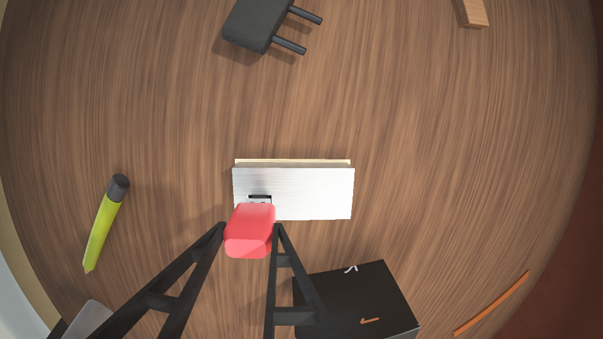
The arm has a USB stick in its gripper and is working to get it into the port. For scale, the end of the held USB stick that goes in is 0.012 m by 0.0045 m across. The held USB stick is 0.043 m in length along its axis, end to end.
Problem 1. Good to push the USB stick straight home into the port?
Yes. It's lined up and straight, so push it straight in.
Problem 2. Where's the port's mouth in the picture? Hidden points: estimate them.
[260, 199]
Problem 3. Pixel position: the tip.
[258, 202]
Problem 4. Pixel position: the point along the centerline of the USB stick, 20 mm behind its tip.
[253, 219]
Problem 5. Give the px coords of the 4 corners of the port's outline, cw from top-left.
[248, 194], [271, 195], [271, 203], [248, 203]
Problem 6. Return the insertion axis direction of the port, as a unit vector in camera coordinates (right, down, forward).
[-0.06, -0.21, 0.98]
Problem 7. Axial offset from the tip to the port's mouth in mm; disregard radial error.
5 mm
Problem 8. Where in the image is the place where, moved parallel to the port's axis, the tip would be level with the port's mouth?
[259, 199]
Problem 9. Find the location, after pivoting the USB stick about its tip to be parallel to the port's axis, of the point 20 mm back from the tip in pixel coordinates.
[253, 219]
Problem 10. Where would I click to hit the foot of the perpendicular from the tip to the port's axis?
[258, 202]
